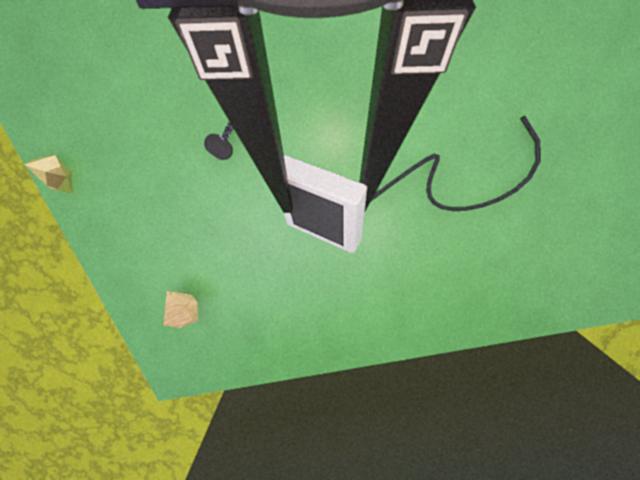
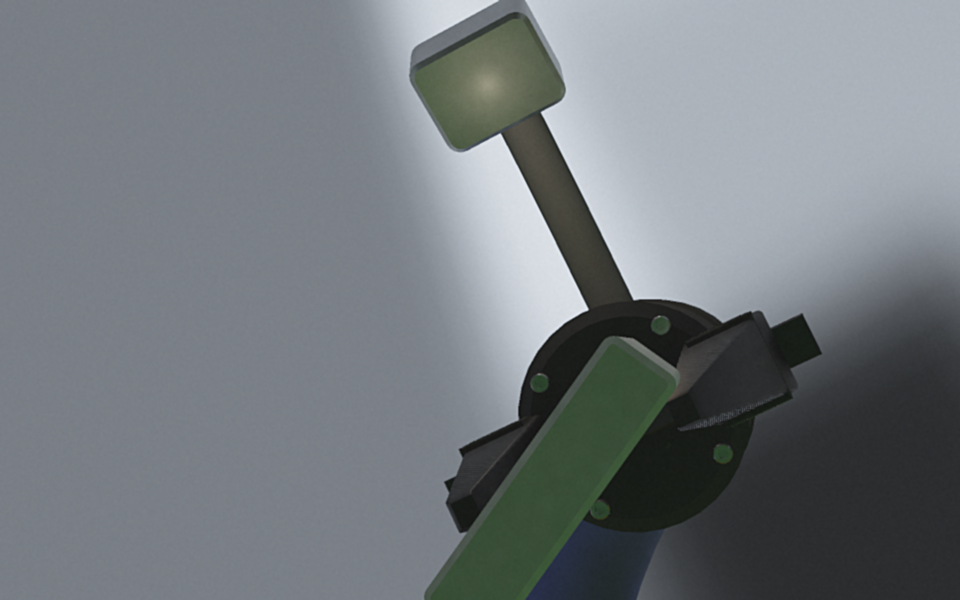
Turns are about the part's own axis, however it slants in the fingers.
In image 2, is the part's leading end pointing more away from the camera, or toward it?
Toward
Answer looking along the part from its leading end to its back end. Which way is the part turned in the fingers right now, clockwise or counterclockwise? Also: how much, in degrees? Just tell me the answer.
29 deg counterclockwise
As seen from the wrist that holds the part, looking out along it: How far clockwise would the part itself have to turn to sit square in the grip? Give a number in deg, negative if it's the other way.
-29
